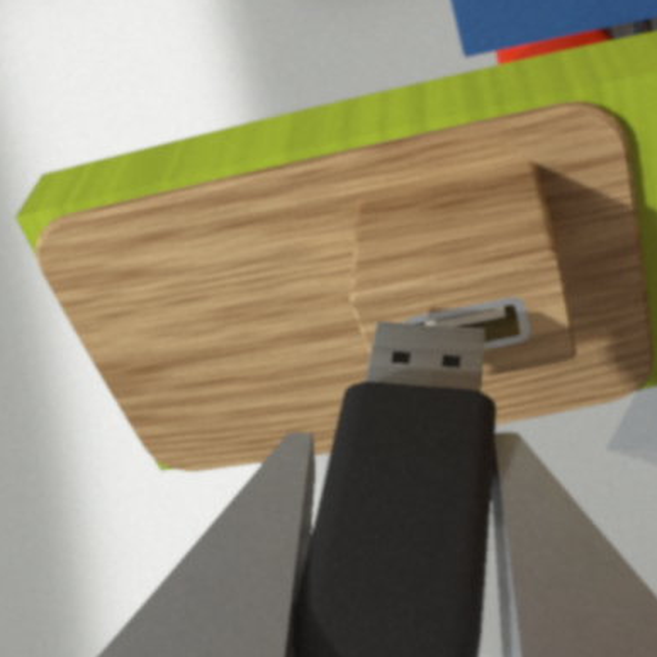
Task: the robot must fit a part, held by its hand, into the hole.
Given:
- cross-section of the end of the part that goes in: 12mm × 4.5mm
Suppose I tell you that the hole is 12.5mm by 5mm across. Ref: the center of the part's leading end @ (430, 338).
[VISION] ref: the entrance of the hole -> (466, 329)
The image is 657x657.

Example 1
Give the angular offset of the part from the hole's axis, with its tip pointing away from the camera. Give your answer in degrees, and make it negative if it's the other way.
-1

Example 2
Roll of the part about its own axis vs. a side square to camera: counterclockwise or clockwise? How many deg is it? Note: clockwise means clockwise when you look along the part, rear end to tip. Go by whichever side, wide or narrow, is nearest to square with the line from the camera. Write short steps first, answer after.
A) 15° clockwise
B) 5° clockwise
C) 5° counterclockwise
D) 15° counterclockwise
Across its tip, its midline runs from (377, 334) to (484, 342)
Square to the camera, that would run from (377, 331) to (484, 345)
So it's rolled about 5° counterclockwise
Answer: C

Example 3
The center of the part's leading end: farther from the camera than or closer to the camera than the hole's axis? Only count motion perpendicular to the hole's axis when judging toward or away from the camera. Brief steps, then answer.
Tip at (430, 338), hole at (466, 329)
Gap along the axis ≈ 6.6 mm
Pushed straight in, it lands at (429, 301)
Its miss has a component of 30.4 px closer to the camera
Scale that way ≈ 6.5 px/mm
Offset = 30.4 / 6.5 = 4.7 mm
Answer: Closer

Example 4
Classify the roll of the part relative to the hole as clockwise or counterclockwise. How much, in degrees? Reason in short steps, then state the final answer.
Across its tip, its midline runs from (377, 334) to (484, 342)
Matched to the hole, that would run from (379, 344) to (483, 332)
So it's rolled about 14° clockwise
Answer: Clockwise, 14°

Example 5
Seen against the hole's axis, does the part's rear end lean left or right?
Left

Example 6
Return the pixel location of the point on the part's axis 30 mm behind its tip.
(398, 565)

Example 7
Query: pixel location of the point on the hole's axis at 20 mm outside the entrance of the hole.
(477, 453)

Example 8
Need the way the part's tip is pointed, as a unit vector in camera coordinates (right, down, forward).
[0.12, -0.54, 0.83]

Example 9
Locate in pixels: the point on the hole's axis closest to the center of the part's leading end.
(470, 367)
